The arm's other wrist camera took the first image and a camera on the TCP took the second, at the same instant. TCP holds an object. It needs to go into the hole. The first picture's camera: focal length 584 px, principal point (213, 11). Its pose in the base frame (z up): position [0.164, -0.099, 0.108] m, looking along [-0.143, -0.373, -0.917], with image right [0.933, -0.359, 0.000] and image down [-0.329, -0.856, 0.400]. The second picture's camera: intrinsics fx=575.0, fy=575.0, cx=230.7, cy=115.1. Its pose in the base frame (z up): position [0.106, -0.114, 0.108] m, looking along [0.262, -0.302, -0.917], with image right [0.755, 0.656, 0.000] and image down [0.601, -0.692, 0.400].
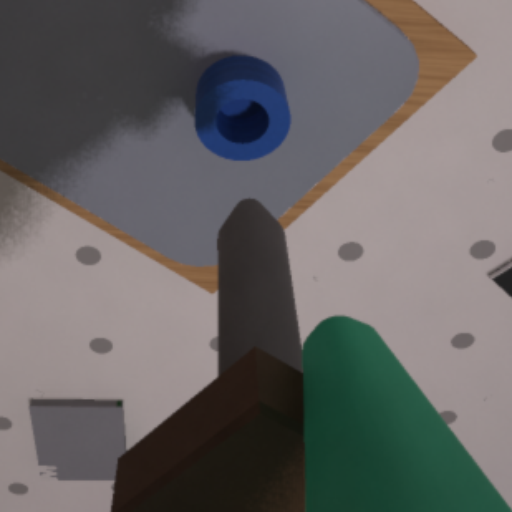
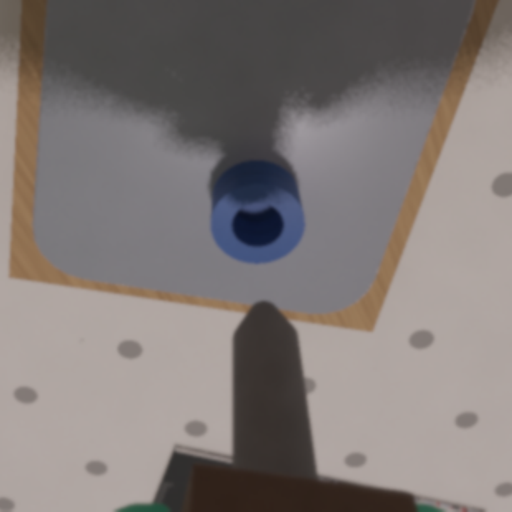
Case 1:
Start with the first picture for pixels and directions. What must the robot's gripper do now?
It's lined up and straight, so push it straight in.
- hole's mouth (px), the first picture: (242, 121)
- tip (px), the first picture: (249, 209)
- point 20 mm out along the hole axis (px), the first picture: (248, 203)
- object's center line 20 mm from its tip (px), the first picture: (259, 342)
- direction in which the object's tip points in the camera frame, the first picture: [0.00, -0.40, 0.92]
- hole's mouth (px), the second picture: (257, 225)
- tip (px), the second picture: (263, 311)
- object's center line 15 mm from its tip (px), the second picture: (269, 403)
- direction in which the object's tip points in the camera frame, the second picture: [0.00, -0.40, 0.92]
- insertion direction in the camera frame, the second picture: [0.00, -0.40, 0.92]
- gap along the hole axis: 21.1 mm
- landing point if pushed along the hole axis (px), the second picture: (257, 225)
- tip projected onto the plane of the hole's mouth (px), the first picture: (242, 122)
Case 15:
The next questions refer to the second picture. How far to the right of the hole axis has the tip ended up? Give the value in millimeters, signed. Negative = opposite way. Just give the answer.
-0.1
